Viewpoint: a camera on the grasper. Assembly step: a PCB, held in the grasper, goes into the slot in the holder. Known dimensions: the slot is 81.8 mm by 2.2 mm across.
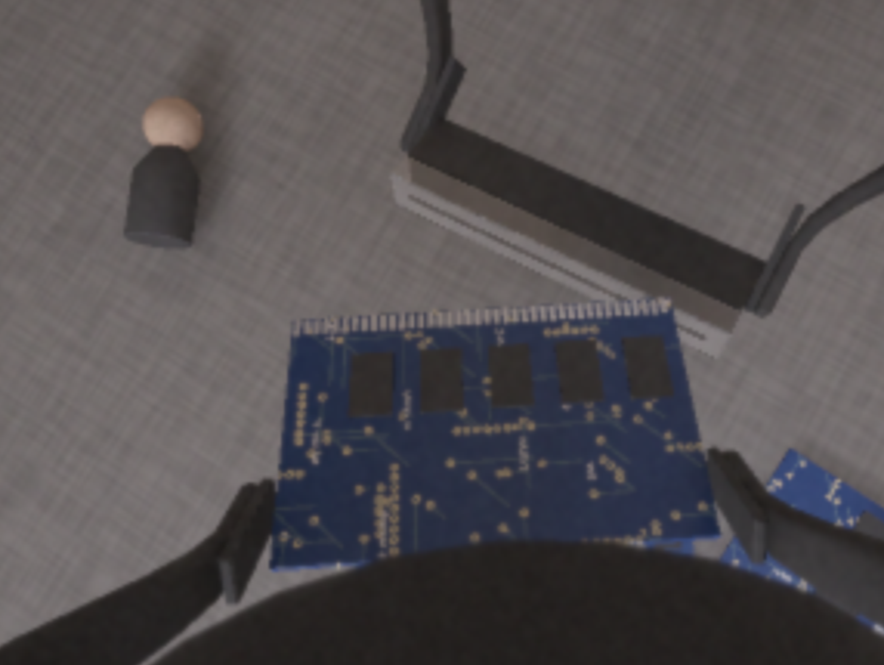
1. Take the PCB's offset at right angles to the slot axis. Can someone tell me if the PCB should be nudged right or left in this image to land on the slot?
It should be nudged right.

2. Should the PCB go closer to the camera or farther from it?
Farther

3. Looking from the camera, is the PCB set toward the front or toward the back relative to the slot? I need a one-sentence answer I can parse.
It is set toward the front.

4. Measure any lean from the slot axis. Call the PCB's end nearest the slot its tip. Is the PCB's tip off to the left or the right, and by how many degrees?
The left, 32°

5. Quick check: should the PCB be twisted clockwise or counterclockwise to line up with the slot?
clockwise

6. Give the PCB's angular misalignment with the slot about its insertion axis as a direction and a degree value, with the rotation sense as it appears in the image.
anticlockwise 2 deg

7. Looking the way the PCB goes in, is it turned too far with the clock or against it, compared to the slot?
Against it
